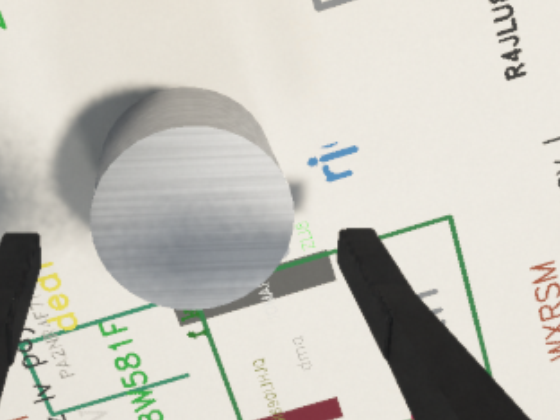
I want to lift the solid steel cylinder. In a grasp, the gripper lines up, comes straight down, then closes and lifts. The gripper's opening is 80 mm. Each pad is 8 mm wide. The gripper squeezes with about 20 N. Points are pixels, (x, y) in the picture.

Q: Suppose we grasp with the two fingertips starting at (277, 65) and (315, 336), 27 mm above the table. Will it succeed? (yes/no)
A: no
